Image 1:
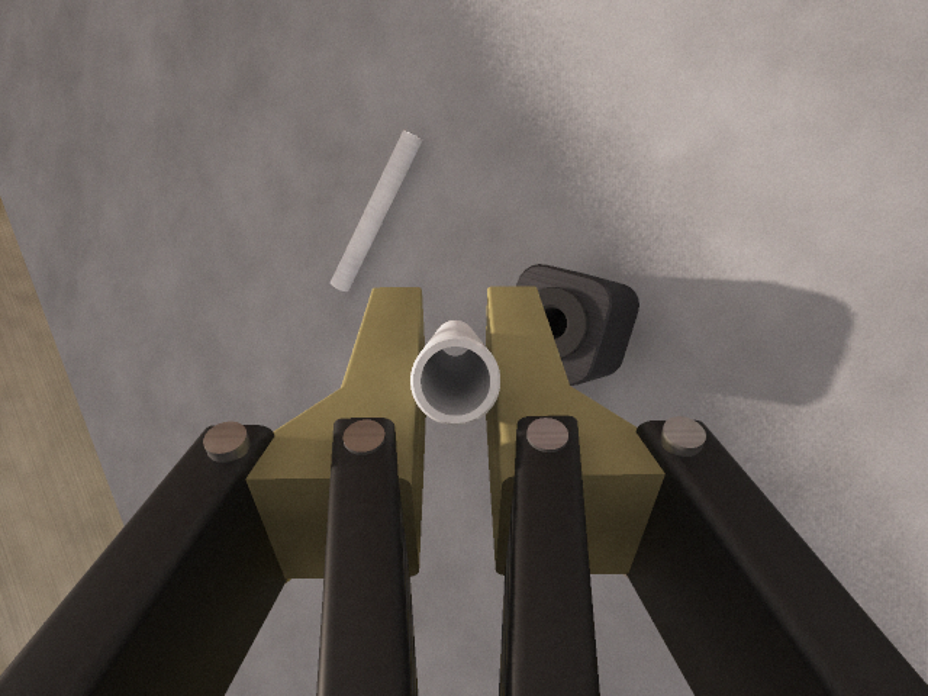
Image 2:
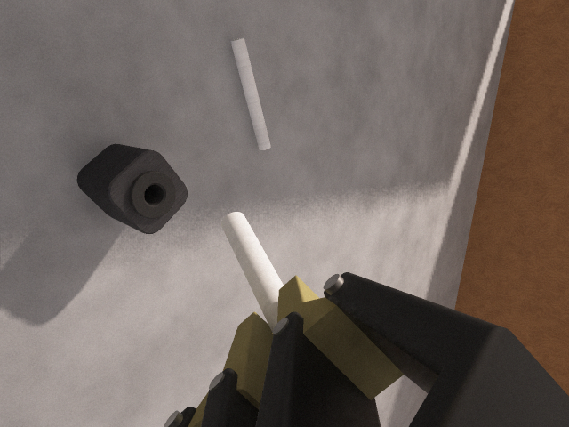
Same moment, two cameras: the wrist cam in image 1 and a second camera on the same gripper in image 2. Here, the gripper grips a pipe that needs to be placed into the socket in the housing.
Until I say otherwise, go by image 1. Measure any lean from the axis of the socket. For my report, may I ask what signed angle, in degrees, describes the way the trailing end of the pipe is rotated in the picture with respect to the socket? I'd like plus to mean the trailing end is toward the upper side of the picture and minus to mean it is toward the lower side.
-2°
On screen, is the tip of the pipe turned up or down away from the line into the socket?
up
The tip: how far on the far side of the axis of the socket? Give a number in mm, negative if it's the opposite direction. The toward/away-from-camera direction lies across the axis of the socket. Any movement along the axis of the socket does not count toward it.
-0.4
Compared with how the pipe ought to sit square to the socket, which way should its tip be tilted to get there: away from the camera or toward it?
Toward it
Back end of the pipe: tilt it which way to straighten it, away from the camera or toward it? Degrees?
Away from the camera, 29°
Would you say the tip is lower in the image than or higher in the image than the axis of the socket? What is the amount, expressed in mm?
Lower, 3.9 mm
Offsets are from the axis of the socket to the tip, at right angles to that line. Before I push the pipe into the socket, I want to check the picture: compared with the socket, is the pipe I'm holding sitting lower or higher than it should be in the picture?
lower
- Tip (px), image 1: (455, 340)
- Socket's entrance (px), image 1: (550, 323)
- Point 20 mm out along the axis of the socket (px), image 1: (529, 323)
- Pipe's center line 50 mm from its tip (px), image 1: (455, 356)
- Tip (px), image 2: (233, 221)
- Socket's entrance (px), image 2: (155, 195)
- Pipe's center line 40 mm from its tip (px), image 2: (272, 297)
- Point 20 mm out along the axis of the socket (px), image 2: (175, 202)
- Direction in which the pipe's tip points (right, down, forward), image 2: [-0.42, -0.60, 0.68]
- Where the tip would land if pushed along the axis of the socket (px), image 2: (148, 192)
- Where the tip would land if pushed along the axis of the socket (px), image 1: (552, 334)
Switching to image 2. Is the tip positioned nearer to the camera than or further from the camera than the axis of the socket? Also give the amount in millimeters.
Nearer, 4.0 mm
